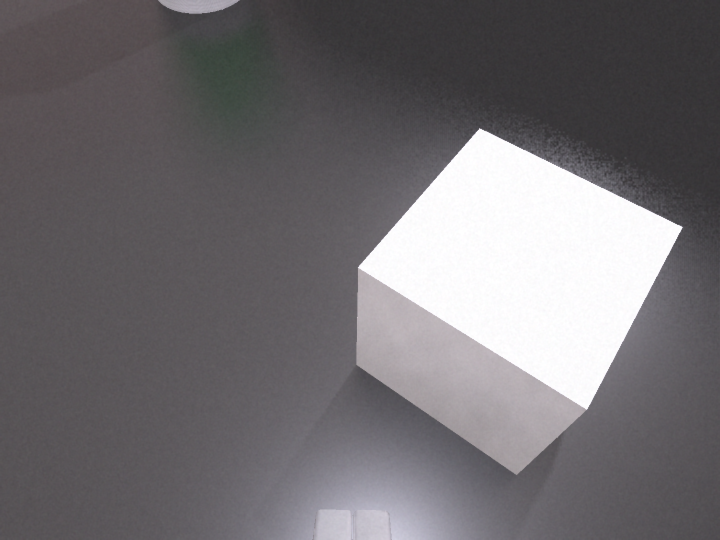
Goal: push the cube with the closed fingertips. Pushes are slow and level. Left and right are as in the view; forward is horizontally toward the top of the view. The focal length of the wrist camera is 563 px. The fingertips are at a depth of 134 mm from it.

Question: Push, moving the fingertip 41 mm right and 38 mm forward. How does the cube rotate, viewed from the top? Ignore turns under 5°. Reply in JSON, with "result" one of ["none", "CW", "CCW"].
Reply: {"result": "CCW"}

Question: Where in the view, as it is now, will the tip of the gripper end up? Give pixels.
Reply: [500, 382]
